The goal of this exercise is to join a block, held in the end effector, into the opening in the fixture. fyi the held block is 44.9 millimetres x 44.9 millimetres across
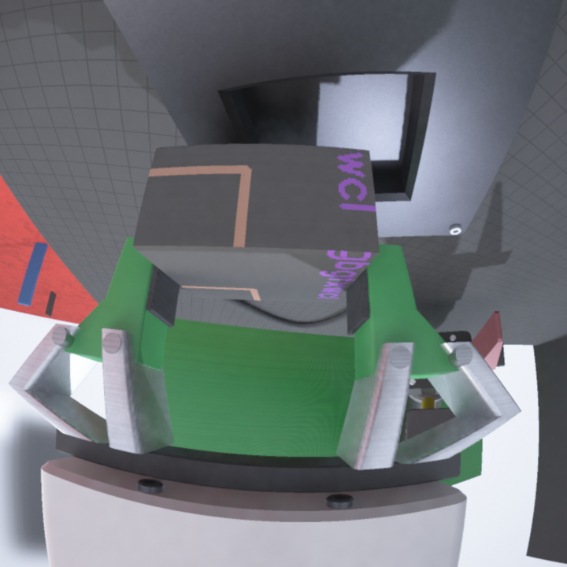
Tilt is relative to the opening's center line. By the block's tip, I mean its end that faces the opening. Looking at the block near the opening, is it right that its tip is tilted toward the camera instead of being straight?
Yes
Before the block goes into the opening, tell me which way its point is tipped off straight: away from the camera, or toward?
Toward
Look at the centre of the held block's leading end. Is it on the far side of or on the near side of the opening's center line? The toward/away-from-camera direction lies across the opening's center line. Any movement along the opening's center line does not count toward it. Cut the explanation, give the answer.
far side
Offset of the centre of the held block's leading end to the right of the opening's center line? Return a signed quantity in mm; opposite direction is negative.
-19
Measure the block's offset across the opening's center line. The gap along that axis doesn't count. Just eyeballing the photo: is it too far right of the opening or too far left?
It's too far left.
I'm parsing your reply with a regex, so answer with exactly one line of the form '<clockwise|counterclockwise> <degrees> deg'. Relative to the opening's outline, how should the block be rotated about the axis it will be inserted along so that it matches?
counterclockwise 12 deg
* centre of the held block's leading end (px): [265, 195]
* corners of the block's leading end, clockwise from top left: [160, 147], [365, 149], [333, 231], [203, 227]
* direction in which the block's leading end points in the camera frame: [0.04, -0.97, 0.24]
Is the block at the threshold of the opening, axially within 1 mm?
no
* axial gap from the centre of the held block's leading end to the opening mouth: 12 mm
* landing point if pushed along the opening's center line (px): [267, 164]
